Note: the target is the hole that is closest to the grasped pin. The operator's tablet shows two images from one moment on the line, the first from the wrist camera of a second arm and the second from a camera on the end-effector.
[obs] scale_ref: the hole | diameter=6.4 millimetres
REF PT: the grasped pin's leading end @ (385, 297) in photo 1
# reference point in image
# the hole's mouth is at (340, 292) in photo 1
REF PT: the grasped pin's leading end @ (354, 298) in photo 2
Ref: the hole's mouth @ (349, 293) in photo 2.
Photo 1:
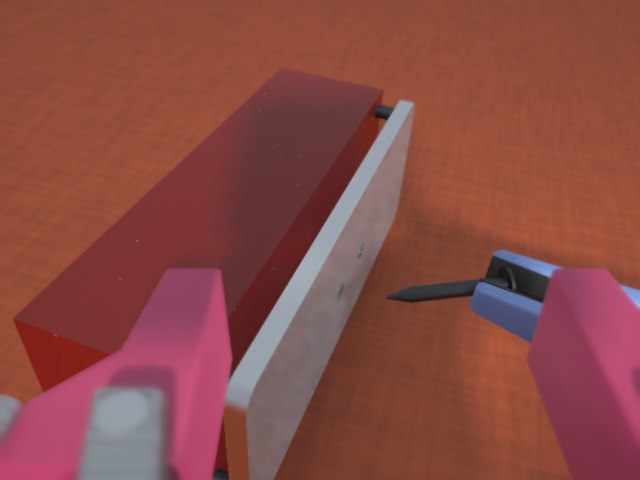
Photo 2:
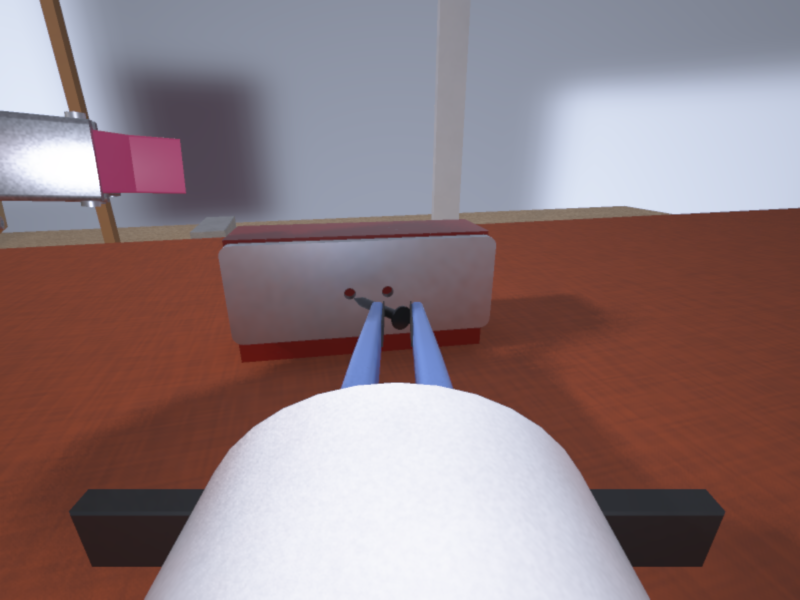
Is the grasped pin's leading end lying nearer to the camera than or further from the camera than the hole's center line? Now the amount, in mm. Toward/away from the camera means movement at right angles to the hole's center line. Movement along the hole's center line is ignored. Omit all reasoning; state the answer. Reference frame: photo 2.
1.9 mm nearer
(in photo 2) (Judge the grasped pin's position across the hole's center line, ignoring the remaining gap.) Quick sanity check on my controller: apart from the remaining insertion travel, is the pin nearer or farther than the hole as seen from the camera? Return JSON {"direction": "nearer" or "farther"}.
{"direction": "nearer"}
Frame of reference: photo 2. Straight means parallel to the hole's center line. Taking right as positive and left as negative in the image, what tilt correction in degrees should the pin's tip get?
29°
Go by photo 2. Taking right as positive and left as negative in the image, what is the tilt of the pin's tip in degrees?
-29°
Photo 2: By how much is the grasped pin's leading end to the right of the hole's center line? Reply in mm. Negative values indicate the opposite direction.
1.7
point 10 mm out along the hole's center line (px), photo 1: (372, 302)
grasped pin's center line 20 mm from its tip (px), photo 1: (452, 290)
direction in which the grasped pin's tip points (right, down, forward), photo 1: [-0.99, 0.10, -0.12]
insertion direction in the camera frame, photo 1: [-0.94, -0.27, 0.23]
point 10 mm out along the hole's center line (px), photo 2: (351, 300)
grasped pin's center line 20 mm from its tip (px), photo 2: (378, 308)
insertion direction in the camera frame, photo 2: [-0.17, -0.36, 0.92]
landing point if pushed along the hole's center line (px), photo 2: (352, 289)
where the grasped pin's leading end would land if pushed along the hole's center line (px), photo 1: (342, 284)
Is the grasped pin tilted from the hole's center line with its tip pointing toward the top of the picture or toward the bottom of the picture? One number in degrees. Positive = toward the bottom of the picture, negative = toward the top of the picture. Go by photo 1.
22
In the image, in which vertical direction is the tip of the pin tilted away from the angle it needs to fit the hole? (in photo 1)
Down
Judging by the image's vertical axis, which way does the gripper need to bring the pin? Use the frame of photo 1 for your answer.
Down
